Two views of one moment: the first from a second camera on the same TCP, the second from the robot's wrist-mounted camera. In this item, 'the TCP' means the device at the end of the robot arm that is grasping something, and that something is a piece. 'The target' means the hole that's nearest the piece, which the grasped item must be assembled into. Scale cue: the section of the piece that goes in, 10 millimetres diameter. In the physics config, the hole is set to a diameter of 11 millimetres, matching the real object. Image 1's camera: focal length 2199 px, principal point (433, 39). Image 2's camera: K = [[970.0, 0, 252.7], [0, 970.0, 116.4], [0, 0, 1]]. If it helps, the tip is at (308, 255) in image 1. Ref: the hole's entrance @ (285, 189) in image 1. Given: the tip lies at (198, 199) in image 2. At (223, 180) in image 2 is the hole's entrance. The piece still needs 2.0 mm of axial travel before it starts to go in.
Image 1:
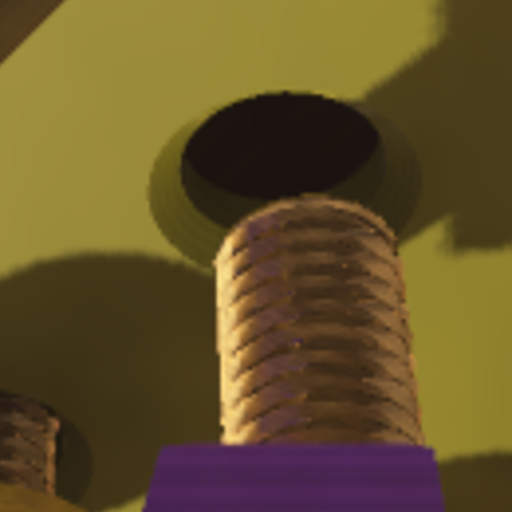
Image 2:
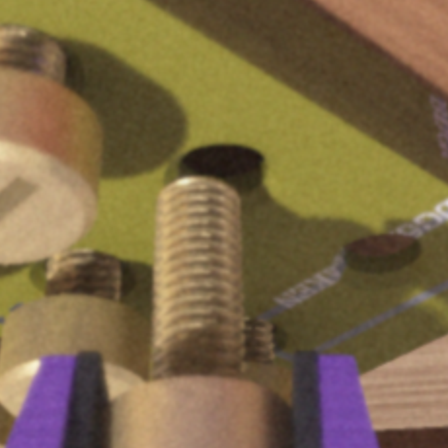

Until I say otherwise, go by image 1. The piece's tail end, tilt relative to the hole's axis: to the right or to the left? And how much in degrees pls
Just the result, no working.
0.0°
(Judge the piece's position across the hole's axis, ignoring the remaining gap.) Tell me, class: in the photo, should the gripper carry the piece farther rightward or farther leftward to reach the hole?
It should carry it farther leftward.
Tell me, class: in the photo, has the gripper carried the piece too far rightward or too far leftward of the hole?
It has carried it too far rightward.
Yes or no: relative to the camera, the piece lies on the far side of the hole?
Yes
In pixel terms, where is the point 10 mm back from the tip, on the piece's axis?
(320, 402)
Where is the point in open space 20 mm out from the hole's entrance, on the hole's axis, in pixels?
(309, 498)
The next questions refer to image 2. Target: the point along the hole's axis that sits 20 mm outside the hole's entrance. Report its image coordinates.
(226, 332)
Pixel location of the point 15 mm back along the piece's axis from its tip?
(197, 312)
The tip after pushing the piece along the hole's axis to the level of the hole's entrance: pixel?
(198, 186)
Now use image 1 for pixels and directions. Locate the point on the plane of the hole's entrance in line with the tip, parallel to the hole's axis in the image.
(305, 228)
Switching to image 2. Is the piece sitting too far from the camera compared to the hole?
Yes
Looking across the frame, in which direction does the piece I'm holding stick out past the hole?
To the left.
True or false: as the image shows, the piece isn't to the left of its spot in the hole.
False
